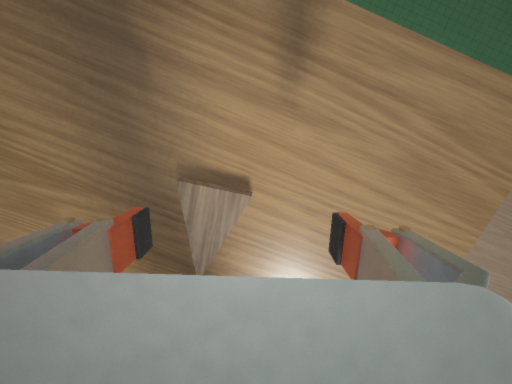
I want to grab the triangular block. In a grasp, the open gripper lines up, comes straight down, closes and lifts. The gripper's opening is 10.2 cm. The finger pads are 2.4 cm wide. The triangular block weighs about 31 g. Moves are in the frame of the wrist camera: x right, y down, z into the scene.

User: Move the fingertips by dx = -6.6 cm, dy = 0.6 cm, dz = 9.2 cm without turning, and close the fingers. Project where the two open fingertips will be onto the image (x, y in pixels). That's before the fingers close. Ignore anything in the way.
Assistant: [125, 218] and [230, 221]

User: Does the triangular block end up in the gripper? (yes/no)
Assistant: no

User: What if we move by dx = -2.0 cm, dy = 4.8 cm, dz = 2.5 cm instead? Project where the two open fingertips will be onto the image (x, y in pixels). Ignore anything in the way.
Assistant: [138, 292] and [288, 297]

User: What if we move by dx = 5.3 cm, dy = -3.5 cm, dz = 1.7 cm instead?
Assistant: [245, 168] and [405, 172]

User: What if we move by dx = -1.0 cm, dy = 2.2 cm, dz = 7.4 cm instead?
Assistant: [177, 239] and [291, 242]

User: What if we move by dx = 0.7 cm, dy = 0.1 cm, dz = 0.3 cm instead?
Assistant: [166, 228] and [341, 233]
